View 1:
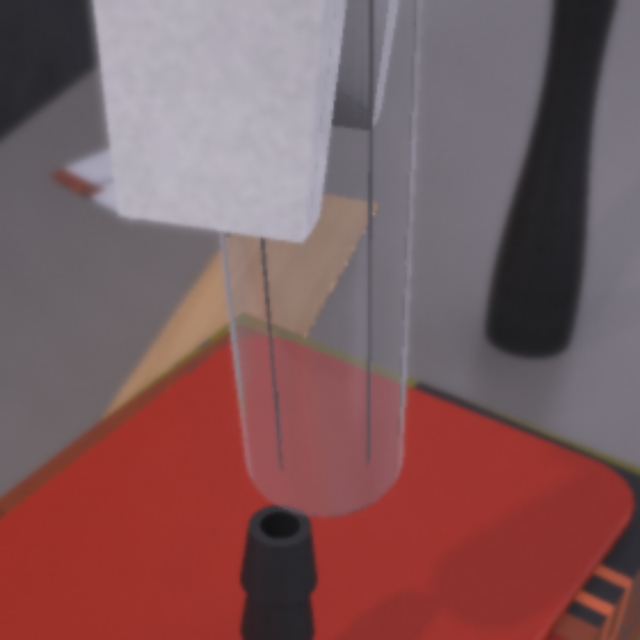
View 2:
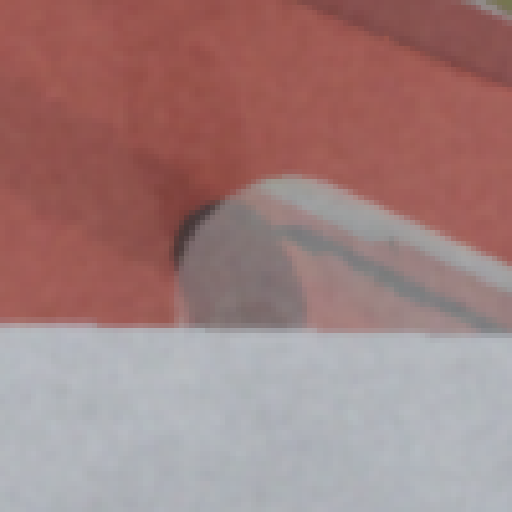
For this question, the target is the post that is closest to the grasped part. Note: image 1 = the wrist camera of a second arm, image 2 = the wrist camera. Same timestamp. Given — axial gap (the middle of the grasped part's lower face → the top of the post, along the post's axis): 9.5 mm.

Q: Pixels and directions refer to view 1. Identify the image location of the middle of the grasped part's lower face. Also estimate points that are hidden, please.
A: (324, 455)

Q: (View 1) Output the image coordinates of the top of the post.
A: (279, 525)

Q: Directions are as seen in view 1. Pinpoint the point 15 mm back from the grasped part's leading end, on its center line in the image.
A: (319, 330)

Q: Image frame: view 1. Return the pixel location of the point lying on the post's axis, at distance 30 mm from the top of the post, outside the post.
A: (286, 223)

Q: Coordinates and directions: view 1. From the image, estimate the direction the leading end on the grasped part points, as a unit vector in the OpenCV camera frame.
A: [0.03, 0.55, 0.84]

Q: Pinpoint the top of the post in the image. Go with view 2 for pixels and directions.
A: (257, 328)

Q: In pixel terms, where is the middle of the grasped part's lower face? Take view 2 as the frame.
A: (286, 292)

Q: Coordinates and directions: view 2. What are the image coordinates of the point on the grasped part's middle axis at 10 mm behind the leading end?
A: (346, 326)

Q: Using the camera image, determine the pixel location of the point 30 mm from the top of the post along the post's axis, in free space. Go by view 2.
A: (303, 439)

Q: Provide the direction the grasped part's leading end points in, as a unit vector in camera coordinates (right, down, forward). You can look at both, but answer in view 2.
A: [-0.41, -0.26, 0.88]

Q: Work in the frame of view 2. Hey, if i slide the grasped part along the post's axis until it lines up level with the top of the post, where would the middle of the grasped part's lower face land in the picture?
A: (272, 264)

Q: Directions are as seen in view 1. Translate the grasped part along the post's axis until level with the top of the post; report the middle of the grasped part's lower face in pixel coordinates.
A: (320, 538)

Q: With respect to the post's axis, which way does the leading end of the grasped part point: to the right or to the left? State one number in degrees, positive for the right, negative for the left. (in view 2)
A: -13.7

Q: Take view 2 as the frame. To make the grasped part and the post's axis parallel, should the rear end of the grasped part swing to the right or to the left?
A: Left

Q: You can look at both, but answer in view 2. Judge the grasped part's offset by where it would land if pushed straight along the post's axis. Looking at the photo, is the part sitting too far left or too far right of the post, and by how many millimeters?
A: Too far right, 1 mm

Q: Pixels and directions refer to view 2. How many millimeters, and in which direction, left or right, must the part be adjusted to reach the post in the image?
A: 1 mm, left

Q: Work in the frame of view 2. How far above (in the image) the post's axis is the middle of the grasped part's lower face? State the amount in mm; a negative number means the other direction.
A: 4

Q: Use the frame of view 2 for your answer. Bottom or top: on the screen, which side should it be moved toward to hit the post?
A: bottom

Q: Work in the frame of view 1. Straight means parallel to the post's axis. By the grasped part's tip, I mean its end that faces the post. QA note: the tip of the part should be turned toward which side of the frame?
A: Left
